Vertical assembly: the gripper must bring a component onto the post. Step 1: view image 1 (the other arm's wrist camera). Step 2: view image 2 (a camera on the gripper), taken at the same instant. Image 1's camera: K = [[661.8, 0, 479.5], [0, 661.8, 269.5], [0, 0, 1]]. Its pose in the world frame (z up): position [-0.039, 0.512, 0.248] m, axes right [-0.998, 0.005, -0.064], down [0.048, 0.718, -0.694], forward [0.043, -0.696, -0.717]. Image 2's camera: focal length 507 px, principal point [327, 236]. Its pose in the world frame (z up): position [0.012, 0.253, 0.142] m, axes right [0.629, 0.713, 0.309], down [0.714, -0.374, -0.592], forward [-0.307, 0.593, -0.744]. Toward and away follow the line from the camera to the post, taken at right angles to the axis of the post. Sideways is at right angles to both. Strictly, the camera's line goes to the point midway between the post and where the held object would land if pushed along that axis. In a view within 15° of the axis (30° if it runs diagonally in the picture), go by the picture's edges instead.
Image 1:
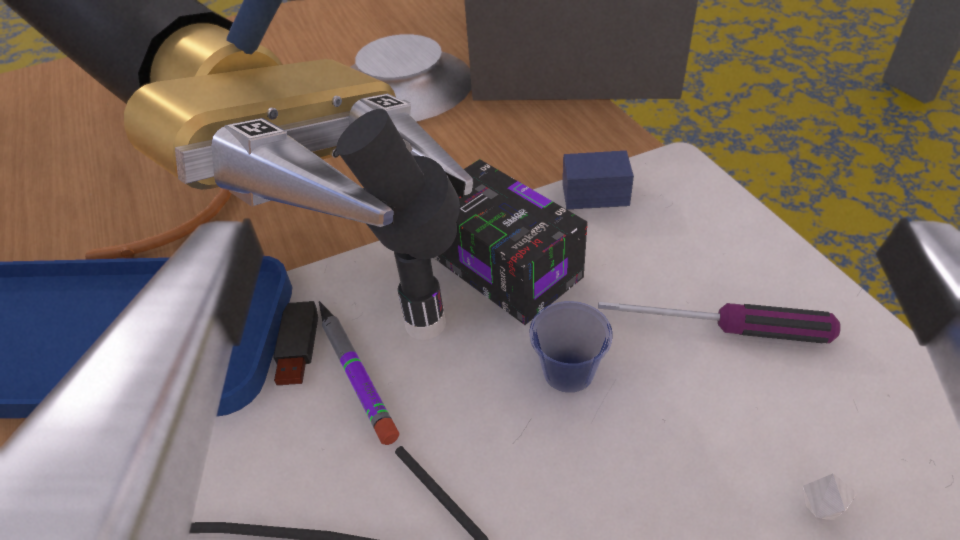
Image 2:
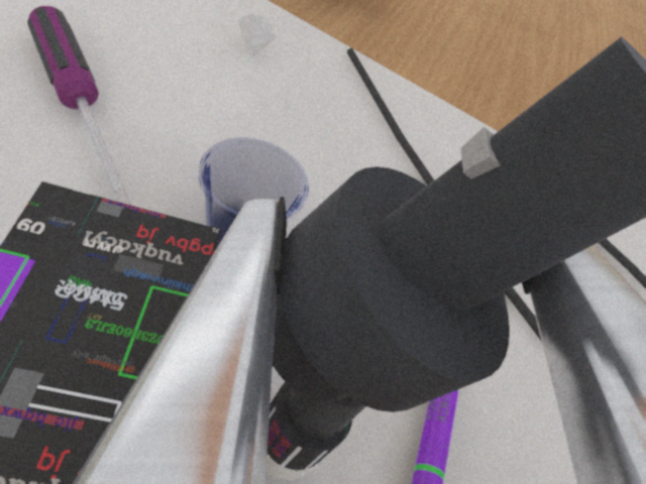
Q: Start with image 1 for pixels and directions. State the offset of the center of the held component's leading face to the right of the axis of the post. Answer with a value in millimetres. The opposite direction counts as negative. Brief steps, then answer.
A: Bottom at [429, 234], post at [411, 249]
Gap along the axis ≈ 4.2 mm
Pushed straight on, it lands at [430, 241]
Its miss has a component of 20.7 px to the right
Scale that way ≈ 2.31 px/mm
Offset = 20.7 / 2.31 = 9.0 mm
Answer: 9.0
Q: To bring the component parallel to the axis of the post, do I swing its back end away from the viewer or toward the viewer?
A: Away
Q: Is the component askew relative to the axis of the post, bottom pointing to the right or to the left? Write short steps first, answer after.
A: Bottom at [429, 234]
50 mm back along its center line: [383, 164]
If it were straight, that would be at [413, 137]
The difference has a component of 34.4 px to the left
At about 2.69 px/mm, that's 34.4 / 2.69 = 12.8 mm
Its back end leans asin(12.8 / 50) = 15° that way, so its bottom points to the right
Answer: Right
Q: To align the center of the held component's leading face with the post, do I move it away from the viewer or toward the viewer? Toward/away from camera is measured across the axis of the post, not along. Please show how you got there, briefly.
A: Image 1: bottom at [429, 234], post at [411, 249]
Image 2: bottom at [314, 337], post at [350, 367]
Let g be the gap along the axis, d the offset away from image 1's camera, and s the offset to the right in image 1
s ≈ 8.9 mm
In image 1 it looks 4.9 mm out along the axis: 0.73 g + 0.68 d - 0.01 s = 4.9
In image 2 it looks -0.3 mm out along the axis: 0.52 g - 0.85 d = -0.3
Solving: g = 4.1 mm, d = 2.9 mm
Answer: Toward
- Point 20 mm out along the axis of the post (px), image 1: [404, 214]
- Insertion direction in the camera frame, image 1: [0.06, 0.69, 0.72]
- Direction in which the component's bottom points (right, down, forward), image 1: [0.28, 0.47, 0.84]
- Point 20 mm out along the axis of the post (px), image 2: [390, 321]
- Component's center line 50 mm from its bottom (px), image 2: [535, 197]
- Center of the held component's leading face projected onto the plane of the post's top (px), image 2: [308, 346]
